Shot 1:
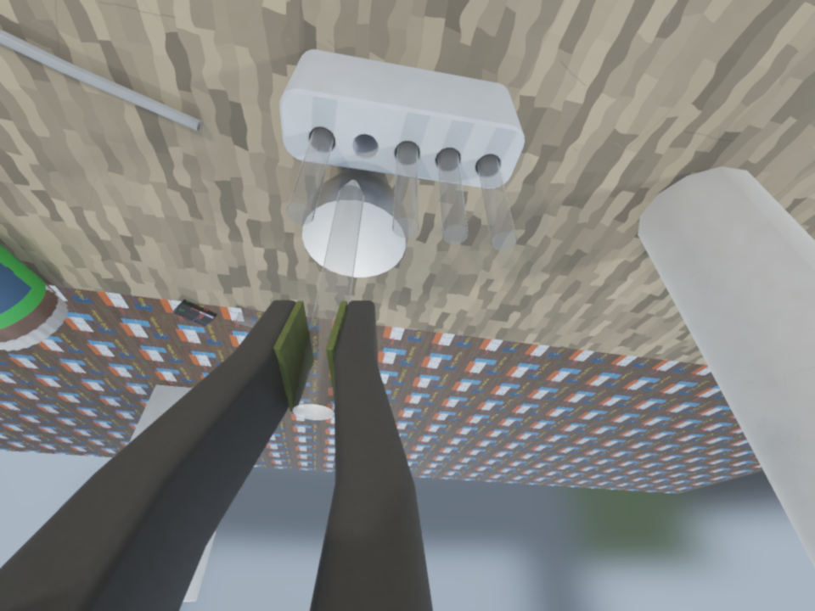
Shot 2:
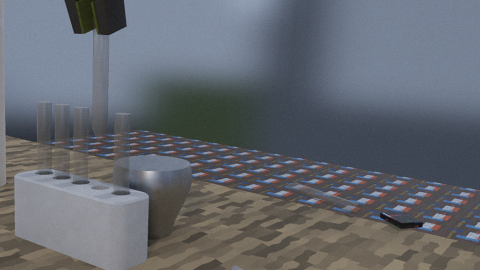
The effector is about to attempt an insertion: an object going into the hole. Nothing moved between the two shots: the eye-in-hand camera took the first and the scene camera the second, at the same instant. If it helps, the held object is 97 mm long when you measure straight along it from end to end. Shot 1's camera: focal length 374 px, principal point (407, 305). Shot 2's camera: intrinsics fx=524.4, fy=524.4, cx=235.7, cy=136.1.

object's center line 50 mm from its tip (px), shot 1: (338, 272)
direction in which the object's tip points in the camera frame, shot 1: [0.01, -0.79, 0.61]
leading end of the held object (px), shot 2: (99, 140)
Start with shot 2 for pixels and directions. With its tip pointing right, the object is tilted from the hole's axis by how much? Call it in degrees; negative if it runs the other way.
0
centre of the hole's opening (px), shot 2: (100, 187)
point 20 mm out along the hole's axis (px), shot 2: (100, 159)
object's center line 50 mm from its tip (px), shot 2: (100, 66)
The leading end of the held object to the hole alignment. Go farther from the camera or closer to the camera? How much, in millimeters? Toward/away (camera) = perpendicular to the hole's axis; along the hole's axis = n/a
farther, 3.7 mm
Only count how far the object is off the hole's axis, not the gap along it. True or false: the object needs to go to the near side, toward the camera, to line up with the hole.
False
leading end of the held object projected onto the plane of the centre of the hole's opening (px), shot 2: (99, 188)
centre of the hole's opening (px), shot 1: (365, 146)
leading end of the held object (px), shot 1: (353, 182)
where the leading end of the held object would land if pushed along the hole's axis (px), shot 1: (361, 140)
